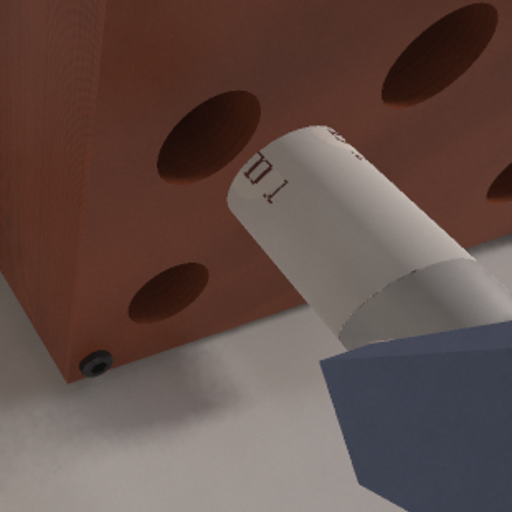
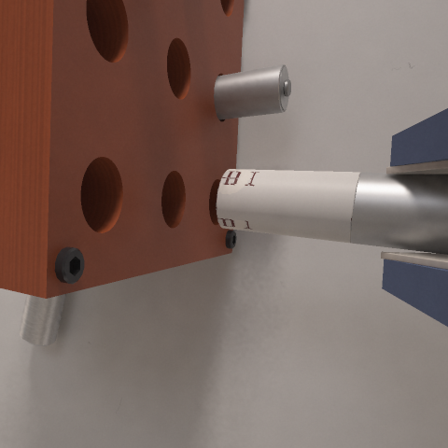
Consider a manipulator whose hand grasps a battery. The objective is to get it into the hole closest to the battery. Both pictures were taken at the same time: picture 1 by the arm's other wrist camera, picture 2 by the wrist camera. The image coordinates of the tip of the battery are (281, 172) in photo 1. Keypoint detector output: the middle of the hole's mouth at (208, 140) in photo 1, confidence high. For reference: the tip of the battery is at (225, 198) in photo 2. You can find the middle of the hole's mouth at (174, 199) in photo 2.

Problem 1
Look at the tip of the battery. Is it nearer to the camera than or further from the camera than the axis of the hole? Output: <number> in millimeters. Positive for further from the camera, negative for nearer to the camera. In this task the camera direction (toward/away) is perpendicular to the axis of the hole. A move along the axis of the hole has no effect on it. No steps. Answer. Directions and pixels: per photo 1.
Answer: -3.3

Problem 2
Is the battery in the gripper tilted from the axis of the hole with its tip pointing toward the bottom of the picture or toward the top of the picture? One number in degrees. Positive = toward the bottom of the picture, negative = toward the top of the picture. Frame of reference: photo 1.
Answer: -3

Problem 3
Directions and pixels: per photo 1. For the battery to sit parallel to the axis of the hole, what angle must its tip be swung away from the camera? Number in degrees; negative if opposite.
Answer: -3
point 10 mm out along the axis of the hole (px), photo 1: (247, 179)
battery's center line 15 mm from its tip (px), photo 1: (351, 247)
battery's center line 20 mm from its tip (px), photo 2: (324, 205)
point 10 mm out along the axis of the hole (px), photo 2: (211, 200)
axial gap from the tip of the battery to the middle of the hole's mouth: 15.0 mm
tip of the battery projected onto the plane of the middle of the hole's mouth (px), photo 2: (167, 198)
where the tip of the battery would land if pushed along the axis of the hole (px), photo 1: (216, 113)

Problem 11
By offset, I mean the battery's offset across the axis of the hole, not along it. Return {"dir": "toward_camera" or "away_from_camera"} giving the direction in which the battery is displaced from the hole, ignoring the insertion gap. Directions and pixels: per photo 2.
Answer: {"dir": "toward_camera"}

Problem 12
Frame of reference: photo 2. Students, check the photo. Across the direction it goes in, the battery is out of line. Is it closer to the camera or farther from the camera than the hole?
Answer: Closer

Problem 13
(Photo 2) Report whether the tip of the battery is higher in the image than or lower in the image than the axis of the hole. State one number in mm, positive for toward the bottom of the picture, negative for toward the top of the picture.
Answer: -0.4
